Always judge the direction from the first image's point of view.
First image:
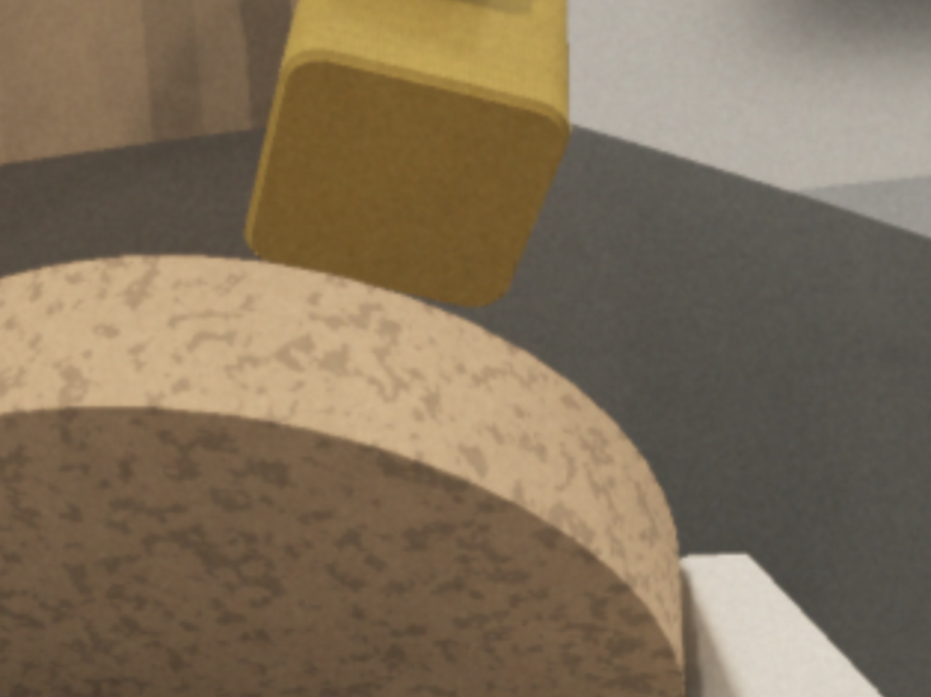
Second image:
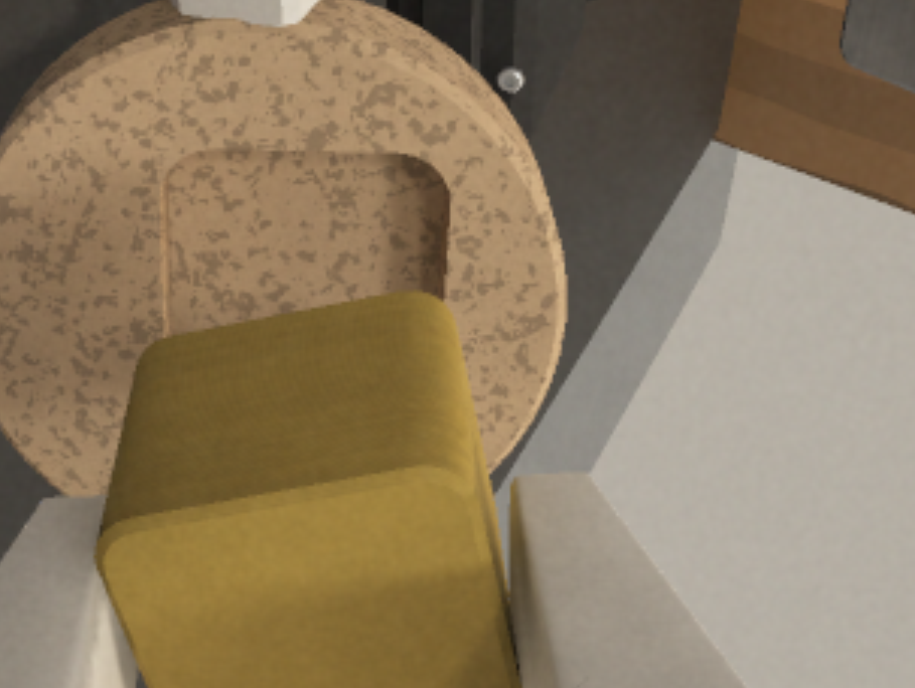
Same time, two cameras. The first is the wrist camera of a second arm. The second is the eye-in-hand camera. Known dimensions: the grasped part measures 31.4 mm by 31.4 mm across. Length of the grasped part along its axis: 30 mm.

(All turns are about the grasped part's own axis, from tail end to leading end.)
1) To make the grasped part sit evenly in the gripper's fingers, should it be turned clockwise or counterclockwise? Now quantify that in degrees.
counterclockwise, 9.8°

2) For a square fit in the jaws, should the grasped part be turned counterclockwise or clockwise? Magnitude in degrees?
counterclockwise, 9.8°

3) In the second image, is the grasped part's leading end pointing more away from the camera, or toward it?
away
